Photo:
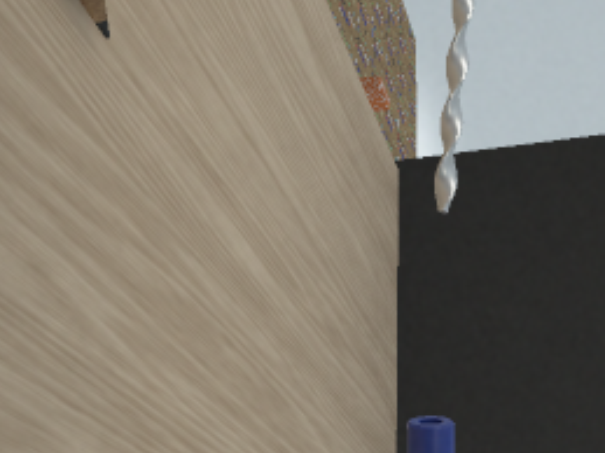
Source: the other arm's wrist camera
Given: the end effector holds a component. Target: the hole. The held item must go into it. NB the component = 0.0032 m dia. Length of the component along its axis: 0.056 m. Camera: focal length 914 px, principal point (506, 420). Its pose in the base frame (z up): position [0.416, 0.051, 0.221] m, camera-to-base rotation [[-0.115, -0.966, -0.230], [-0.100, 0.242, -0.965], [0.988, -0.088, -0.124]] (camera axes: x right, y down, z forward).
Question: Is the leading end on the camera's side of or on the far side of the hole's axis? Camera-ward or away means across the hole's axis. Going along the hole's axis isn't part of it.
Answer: far side

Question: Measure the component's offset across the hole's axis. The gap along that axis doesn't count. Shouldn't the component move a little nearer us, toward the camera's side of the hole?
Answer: Yes

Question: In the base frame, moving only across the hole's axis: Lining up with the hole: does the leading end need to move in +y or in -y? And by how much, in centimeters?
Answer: +y, 0.27 cm

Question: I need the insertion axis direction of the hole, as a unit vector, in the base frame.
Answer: [-0.99, 0.00, -0.13]

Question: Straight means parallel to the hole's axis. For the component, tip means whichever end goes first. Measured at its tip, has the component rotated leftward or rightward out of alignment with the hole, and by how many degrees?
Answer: Leftward, 6°

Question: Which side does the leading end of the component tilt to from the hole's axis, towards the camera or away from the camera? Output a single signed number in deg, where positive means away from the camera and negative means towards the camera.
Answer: -8

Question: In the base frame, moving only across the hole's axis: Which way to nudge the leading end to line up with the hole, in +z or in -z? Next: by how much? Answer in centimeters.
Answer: -z, 0.13 cm
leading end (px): (442, 211)
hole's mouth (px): (430, 420)
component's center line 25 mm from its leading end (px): (461, 27)
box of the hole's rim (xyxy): [418, 418, 442, 423]
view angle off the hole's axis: 76°
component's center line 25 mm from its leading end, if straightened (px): (443, 19)
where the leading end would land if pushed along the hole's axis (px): (442, 416)
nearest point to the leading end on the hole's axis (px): (430, 211)
